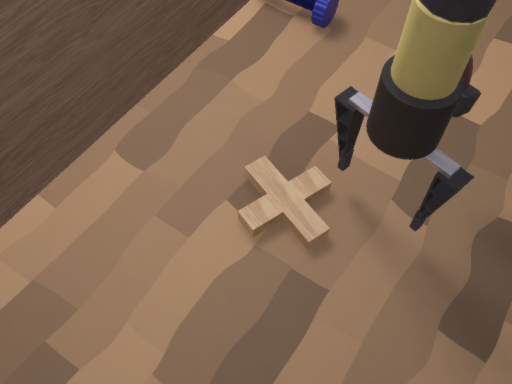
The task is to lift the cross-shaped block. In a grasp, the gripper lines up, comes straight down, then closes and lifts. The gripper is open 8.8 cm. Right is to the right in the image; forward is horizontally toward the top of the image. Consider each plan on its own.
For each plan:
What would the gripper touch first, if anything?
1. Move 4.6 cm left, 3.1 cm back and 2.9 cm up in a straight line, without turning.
Nothing
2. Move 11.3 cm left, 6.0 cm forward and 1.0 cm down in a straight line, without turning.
Nothing
